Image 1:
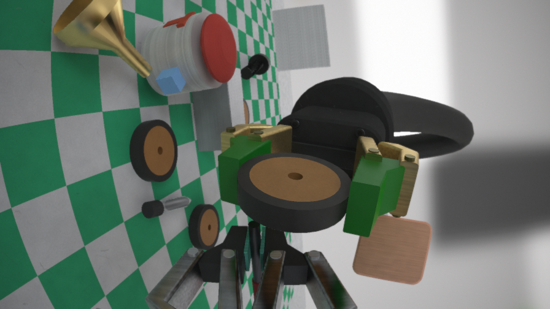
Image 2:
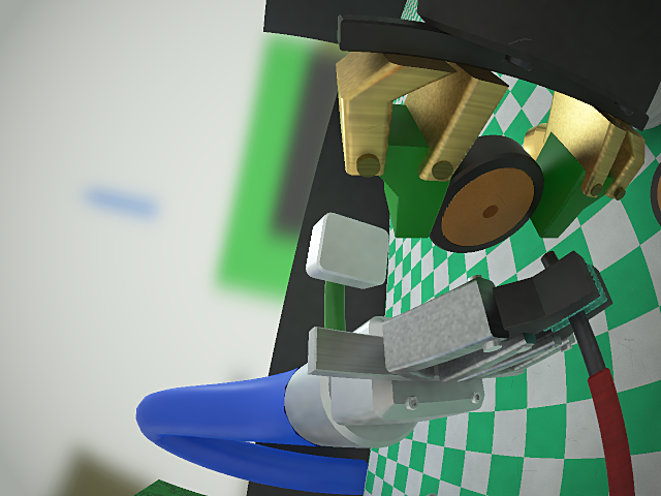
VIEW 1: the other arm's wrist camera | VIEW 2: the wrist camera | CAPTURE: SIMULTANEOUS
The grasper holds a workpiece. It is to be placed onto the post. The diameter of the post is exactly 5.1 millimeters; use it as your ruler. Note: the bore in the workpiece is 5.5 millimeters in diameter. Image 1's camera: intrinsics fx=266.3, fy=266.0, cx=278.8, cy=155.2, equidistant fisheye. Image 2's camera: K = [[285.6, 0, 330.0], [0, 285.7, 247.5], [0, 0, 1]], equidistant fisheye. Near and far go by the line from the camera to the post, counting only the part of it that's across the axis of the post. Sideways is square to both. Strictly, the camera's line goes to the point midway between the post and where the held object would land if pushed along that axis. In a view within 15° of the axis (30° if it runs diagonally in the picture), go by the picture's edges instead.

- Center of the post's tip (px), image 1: [254, 224]
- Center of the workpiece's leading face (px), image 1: [292, 198]
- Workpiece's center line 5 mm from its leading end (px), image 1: [293, 187]
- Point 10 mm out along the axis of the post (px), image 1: [252, 204]
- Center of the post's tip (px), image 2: [547, 256]
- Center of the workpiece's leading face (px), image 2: [490, 211]
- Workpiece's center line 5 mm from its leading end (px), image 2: [483, 200]
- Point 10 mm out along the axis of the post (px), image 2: [533, 231]
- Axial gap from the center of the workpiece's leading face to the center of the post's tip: 1.59 cm
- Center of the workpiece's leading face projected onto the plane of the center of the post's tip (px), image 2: [512, 252]
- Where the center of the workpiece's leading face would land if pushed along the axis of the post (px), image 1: [291, 230]
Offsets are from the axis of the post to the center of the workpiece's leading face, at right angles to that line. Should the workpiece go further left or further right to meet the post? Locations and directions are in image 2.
right
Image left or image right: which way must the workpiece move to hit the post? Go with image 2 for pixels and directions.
Image right
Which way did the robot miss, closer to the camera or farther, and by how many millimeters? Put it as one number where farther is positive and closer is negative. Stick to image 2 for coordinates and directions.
-13.5 mm
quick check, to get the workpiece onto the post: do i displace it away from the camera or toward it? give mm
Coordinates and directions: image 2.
away from the camera, 13.5 mm
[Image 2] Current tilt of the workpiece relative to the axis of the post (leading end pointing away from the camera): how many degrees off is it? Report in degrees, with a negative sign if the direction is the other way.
4.8
